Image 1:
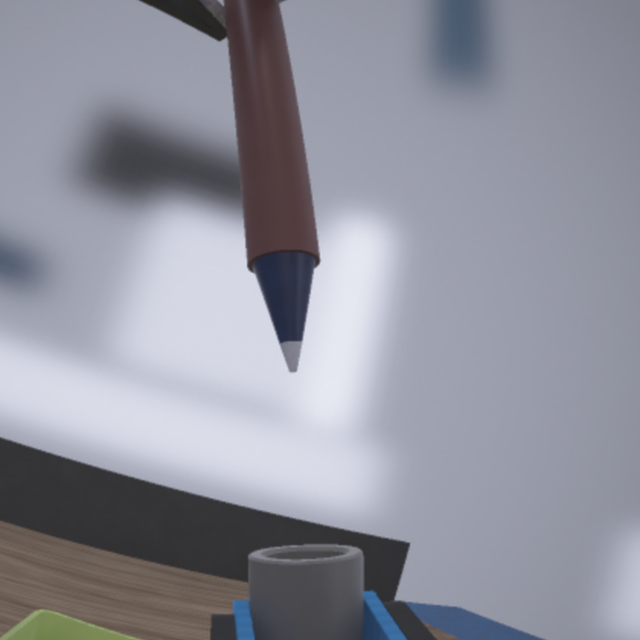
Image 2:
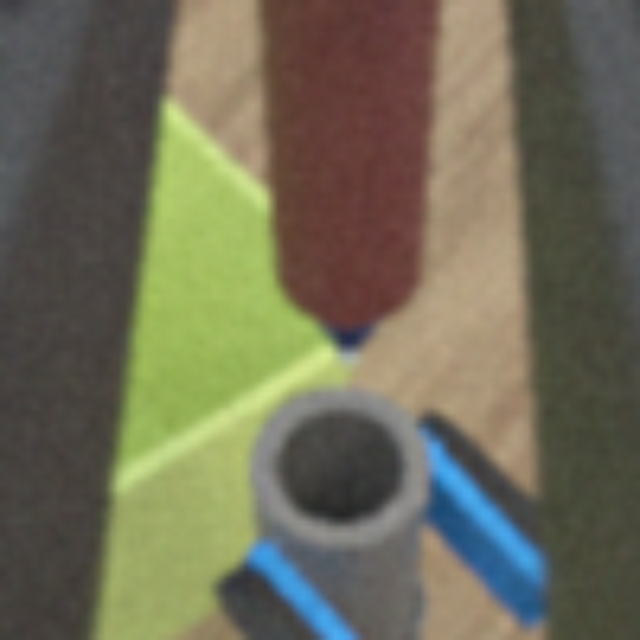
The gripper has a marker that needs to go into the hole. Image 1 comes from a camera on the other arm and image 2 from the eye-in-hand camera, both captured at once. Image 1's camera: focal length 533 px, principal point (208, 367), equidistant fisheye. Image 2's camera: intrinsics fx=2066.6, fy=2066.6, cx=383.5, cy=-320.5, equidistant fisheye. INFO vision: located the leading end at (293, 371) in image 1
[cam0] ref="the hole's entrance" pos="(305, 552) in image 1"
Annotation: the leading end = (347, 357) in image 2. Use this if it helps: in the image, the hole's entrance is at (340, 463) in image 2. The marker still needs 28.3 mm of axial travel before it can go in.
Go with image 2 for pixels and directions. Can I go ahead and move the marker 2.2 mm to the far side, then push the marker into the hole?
Yes. It's already straight, so go ahead.
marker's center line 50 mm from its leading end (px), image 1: (266, 110)
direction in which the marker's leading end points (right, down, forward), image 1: [0.05, 0.98, -0.19]
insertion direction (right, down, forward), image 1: [0.02, 0.98, -0.20]
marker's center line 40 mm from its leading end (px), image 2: (348, 115)
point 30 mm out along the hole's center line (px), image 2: (343, 326)
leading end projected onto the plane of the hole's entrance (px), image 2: (344, 483)
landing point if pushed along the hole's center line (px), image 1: (299, 554)
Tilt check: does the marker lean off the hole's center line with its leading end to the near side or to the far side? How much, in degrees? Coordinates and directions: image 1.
far side, 1°
